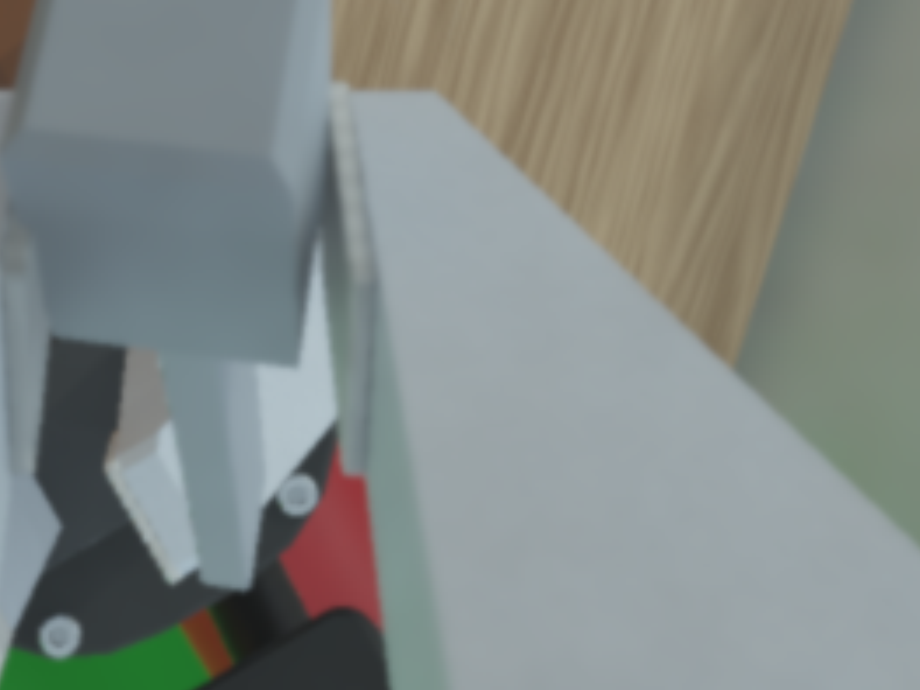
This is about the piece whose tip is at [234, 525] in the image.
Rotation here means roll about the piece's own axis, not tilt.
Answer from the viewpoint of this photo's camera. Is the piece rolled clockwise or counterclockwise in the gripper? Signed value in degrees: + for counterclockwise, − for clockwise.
-10
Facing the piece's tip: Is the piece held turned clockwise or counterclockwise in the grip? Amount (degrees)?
10° counterclockwise
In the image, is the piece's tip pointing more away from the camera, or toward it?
Away
